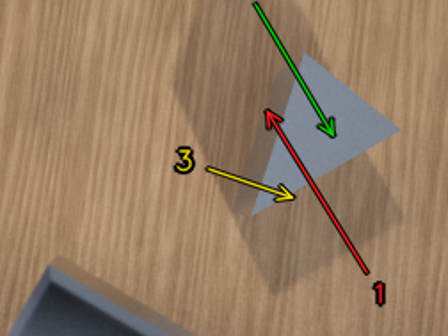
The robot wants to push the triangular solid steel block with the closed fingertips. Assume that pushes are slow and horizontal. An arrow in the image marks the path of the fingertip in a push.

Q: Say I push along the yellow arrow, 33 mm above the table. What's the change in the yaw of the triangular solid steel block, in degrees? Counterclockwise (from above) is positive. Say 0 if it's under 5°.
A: 30
